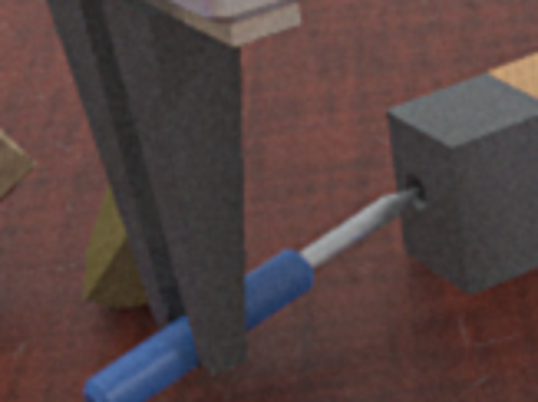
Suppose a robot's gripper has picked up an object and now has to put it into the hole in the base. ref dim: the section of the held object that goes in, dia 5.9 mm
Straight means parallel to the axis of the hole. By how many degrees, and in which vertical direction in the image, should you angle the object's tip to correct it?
10.9° down
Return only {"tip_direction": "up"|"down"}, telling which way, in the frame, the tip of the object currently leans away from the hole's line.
{"tip_direction": "up"}
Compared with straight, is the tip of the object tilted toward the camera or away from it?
The tip is tilted 3.1° away from the camera.
